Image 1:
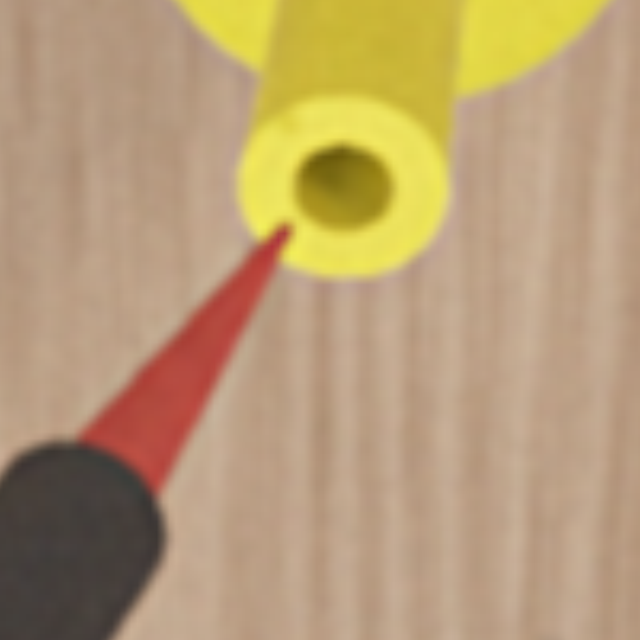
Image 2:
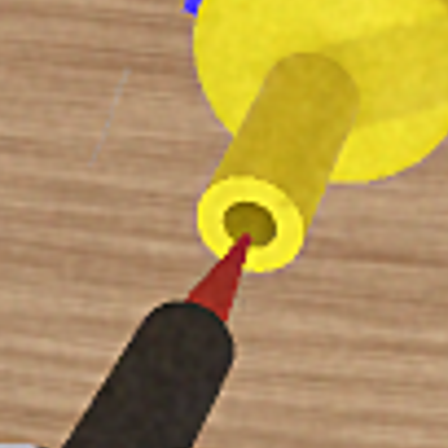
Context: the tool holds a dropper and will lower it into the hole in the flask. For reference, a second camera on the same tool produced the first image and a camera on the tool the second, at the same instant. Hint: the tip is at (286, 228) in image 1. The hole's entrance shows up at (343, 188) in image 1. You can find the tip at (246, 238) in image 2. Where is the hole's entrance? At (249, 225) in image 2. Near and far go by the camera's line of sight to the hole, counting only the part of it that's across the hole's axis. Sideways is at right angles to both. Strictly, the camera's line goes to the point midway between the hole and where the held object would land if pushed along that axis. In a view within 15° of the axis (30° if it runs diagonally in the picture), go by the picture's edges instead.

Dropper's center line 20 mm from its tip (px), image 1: (164, 401)
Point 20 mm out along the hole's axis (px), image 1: (314, 380)
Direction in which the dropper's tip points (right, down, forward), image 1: [0.19, -0.27, 0.94]
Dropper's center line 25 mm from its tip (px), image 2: (200, 320)
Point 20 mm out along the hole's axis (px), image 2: (203, 322)
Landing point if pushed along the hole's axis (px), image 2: (261, 205)
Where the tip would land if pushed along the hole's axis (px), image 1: (297, 164)
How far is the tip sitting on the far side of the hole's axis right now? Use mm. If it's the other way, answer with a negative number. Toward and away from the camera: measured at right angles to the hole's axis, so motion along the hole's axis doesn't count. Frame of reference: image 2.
-3.2
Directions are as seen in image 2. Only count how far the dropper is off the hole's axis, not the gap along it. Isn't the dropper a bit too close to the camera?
Yes
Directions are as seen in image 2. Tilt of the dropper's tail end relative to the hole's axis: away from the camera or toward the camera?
Toward
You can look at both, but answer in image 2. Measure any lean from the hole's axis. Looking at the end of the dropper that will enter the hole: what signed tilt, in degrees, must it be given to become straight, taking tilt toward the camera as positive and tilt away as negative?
14°
